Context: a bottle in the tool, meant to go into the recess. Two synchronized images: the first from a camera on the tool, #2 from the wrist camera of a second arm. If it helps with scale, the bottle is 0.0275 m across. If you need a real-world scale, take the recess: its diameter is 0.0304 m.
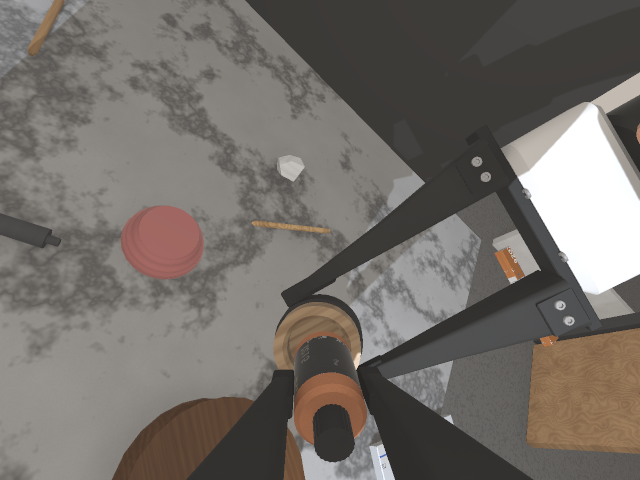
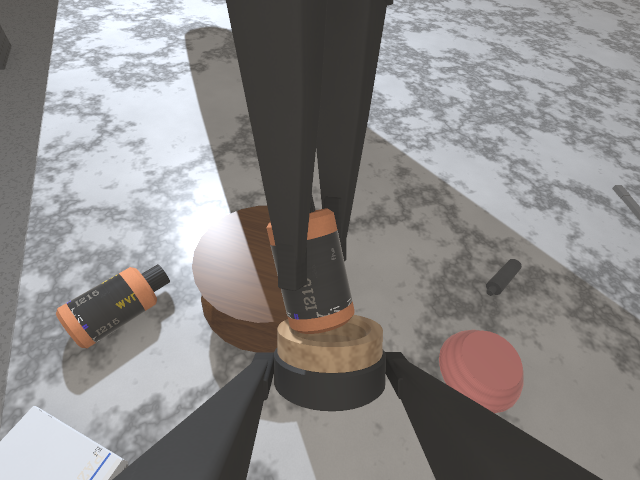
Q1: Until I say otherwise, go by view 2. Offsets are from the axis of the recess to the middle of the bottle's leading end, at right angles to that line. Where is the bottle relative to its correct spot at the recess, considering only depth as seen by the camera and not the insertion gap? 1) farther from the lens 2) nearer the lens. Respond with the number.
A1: 2
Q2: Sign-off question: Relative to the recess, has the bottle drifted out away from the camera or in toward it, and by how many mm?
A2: In toward the camera, 1.9 mm
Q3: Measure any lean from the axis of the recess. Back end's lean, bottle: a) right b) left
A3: b
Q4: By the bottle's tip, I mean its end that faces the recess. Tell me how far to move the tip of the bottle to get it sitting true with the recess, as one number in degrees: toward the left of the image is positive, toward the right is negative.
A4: 13°
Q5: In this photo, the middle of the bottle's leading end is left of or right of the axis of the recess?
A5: Left
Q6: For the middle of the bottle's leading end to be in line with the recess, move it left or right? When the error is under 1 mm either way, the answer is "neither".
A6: Right
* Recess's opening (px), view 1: (316,349)
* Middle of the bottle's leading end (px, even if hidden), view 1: (322,355)
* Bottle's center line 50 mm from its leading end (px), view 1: (332,429)
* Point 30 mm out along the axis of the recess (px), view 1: (310,374)
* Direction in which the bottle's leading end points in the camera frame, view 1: [-0.07, -0.21, 0.97]
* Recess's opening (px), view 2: (330,327)
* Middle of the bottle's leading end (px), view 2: (323,321)
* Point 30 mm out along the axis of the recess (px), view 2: (330,256)
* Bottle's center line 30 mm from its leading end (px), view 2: (307,251)
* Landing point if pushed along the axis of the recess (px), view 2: (323,328)
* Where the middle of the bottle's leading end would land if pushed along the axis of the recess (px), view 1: (322,353)
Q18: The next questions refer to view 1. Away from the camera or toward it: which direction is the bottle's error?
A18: Away from the camera.
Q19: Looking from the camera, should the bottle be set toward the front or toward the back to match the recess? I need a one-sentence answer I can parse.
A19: It should be set toward the front.
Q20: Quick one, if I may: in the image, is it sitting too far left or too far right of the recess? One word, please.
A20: right
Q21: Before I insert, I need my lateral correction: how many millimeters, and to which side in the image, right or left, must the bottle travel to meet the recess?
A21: 3.3 mm, left
